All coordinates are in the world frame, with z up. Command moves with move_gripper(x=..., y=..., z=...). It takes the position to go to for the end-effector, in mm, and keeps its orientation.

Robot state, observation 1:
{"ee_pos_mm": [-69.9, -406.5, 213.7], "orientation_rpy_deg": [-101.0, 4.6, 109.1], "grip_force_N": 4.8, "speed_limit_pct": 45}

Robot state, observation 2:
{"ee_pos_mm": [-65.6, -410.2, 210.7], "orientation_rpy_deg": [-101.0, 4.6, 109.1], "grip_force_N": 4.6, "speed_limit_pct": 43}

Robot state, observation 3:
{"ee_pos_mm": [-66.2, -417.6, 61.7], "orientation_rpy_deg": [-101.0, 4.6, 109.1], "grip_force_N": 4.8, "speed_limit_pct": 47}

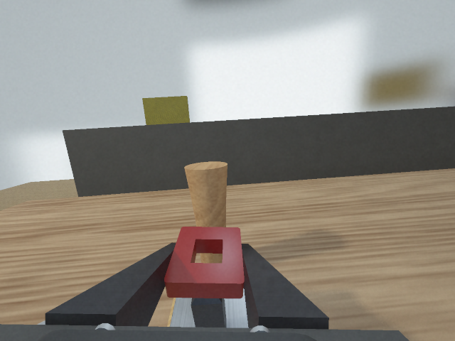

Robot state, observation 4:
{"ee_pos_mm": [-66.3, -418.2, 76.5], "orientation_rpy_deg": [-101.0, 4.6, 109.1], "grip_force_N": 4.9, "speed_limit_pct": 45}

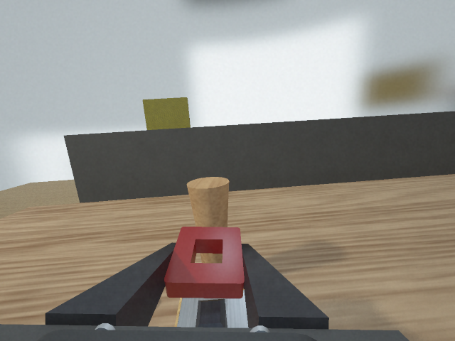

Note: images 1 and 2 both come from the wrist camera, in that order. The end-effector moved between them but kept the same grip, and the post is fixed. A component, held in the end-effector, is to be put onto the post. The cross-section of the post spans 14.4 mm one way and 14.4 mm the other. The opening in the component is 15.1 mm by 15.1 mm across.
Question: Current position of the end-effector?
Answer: [-66.3, -418.2, 76.5]
